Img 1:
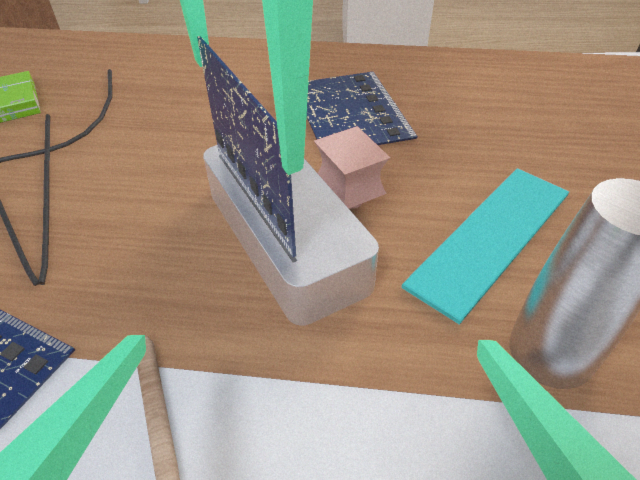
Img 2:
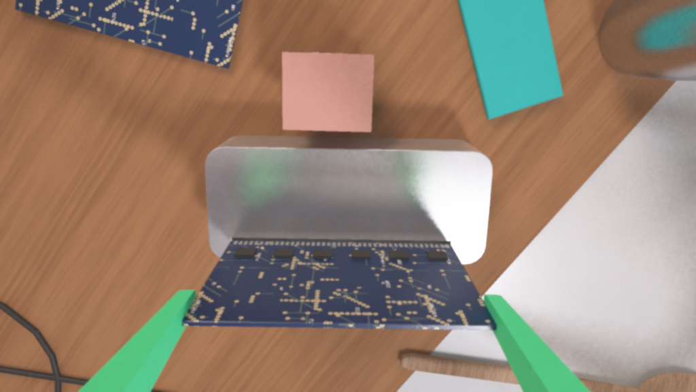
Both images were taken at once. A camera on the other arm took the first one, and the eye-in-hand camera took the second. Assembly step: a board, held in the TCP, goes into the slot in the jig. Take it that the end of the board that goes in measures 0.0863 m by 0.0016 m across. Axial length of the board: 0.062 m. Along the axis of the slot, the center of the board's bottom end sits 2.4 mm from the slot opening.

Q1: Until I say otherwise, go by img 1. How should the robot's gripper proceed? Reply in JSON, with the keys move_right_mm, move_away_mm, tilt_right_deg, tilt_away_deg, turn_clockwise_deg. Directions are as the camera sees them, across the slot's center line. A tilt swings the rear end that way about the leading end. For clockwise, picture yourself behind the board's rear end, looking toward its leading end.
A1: {"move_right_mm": 0.0, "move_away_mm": 0.0, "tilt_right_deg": 0, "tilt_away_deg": 0, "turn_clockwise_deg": 0}
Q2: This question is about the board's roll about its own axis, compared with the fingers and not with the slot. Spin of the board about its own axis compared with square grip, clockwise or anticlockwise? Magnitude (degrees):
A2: 0°
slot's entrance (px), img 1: [253, 202]
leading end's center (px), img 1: [253, 198]
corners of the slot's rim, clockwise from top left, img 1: [219, 156], [223, 155], [296, 258], [291, 260]
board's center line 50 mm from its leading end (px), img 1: [240, 107]
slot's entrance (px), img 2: [341, 242]
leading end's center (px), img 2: [341, 244]
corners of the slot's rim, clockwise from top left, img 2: [235, 237], [447, 241], [446, 246], [235, 243]
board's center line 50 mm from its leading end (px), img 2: [340, 304]
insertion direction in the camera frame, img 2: [-0.01, -0.27, 0.96]
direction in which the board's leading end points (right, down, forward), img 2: [-0.01, -0.27, 0.96]
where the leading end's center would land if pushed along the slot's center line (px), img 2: [341, 242]
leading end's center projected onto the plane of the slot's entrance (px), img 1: [253, 202]
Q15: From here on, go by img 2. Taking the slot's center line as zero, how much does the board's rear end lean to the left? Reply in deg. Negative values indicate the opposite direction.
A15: 0
